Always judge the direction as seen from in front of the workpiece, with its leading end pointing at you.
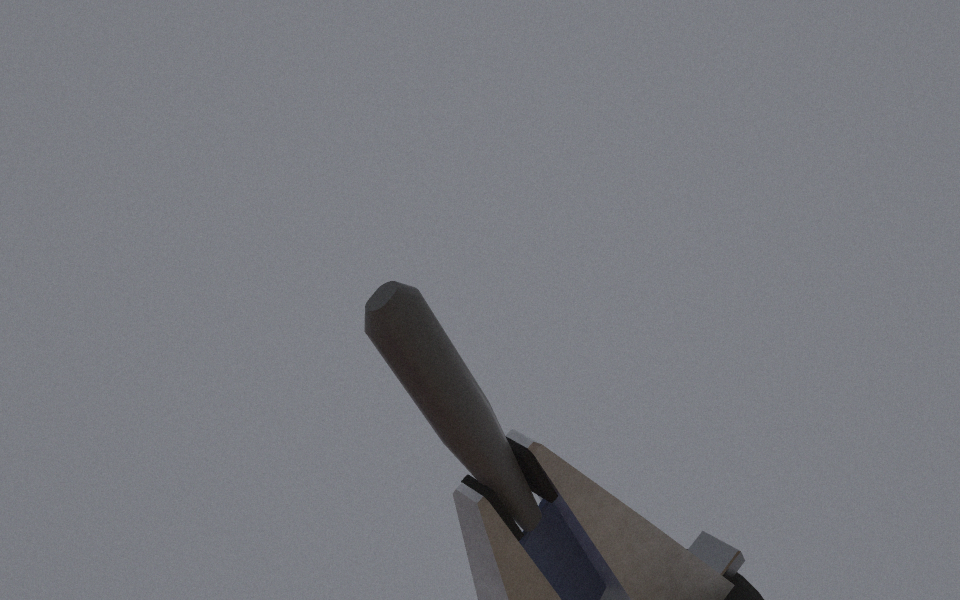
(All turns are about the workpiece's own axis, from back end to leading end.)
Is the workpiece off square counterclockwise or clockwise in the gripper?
counterclockwise
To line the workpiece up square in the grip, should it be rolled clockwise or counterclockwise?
clockwise
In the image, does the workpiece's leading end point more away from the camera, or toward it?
toward
